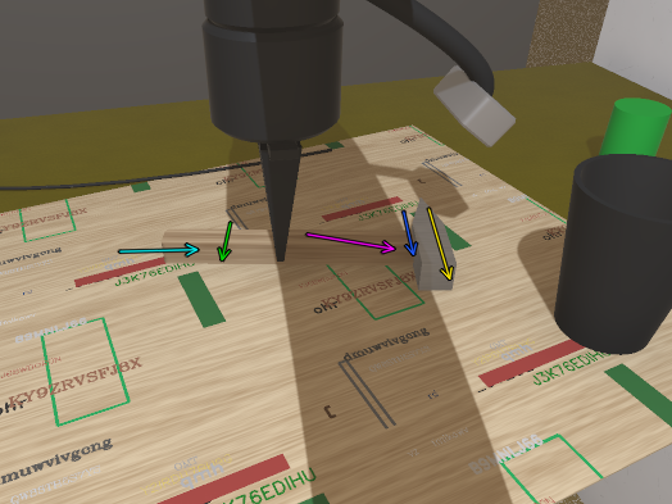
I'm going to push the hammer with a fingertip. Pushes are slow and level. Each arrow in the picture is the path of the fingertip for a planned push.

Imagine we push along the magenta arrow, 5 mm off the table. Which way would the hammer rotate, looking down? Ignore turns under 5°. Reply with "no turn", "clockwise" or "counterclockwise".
counterclockwise
